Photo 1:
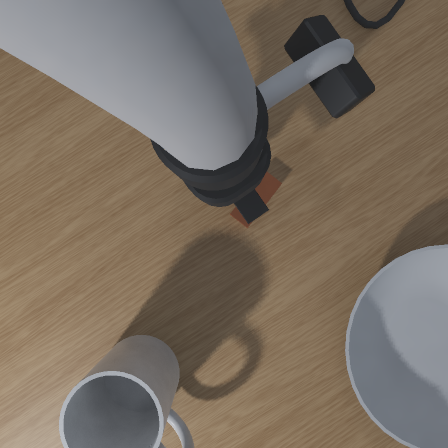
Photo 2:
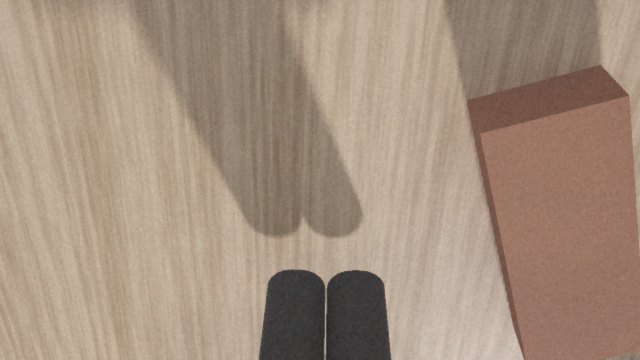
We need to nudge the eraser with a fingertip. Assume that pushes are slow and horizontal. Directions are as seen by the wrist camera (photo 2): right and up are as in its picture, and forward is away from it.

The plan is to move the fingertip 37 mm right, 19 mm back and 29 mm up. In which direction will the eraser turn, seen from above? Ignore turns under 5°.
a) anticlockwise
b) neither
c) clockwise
c

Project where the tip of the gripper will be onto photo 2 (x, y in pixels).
(572, 114)
